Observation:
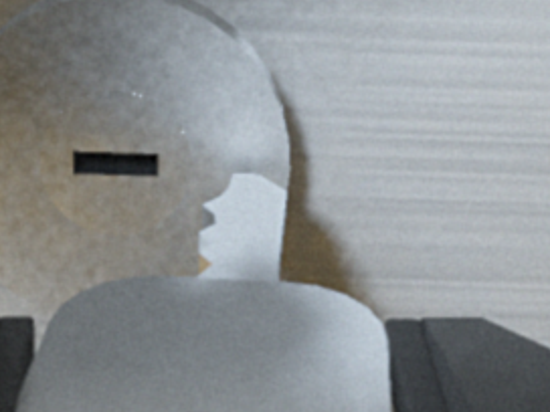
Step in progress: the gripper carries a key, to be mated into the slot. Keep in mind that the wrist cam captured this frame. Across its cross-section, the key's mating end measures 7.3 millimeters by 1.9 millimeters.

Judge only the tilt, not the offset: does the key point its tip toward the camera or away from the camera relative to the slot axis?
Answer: toward
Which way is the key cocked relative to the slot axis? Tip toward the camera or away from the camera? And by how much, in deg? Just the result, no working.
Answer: toward, 6 deg
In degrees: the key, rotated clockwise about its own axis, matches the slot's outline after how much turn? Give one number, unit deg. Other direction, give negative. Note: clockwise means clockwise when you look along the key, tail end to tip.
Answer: +2
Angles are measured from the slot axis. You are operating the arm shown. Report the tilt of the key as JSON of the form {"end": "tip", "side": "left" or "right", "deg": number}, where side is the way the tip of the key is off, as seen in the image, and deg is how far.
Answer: {"end": "tip", "side": "right", "deg": 6}
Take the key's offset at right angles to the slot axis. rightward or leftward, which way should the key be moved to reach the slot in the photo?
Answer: leftward
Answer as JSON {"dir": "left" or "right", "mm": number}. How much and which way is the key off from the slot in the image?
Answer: {"dir": "right", "mm": 11}
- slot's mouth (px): (115, 163)
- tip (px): (246, 184)
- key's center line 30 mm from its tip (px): (209, 384)
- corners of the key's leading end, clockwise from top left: (233, 173), (258, 174), (258, 195), (233, 193)
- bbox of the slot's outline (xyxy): [72, 150, 158, 176]
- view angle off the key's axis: 26 deg
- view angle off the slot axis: 20 deg
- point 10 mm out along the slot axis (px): (107, 206)
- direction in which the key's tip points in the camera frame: [0.11, -0.26, 0.96]
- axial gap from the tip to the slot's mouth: 2 mm
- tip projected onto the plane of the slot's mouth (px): (245, 176)
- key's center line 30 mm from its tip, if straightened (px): (257, 348)
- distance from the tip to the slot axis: 11 mm
